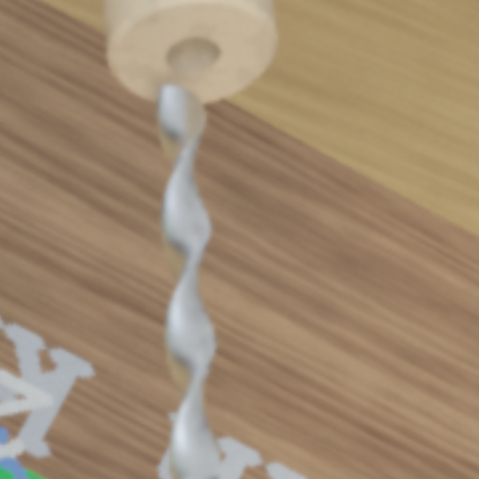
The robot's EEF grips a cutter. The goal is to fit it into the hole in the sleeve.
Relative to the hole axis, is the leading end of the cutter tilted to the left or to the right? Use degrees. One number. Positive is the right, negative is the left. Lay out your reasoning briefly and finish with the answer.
Leading end at (180,95)
20 mm back along its center line: (192,384)
If it were straight, that would be at (211,378)
The difference has a component of 20.0 px to the left
At about 16.9 px/mm, that's 20.0 / 16.9 = 1.2 mm
Its back end leans asin(1.2 / 20) = 3° that way, so its leading end points to the right
Final answer: +3
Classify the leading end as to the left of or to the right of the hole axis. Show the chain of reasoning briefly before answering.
Leading end at (180,95), hole at (193,55)
Gap along the axis ≈ 2.3 mm
Pushed straight in, it lands at (177,64)
Its miss has a component of 16.7 px to the left
Scale that way ≈ 15.91 px/mm
Offset = 16.7 / 15.91 = 1.0 mm
Final answer: left
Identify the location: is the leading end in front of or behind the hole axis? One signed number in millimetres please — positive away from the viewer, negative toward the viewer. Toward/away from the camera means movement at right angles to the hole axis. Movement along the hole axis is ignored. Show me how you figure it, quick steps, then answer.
Leading end at (180,95), hole at (193,55)
Gap along the axis ≈ 2.3 mm
Pushed straight in, it lands at (177,64)
Its miss has a component of 6.4 px away from the viewer
Scale that way ≈ 10.15 px/mm
Offset = 6.4 / 10.15 = 0.6 mm
Final answer: +0.6
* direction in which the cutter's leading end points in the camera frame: [-0.03, -0.95, 0.30]
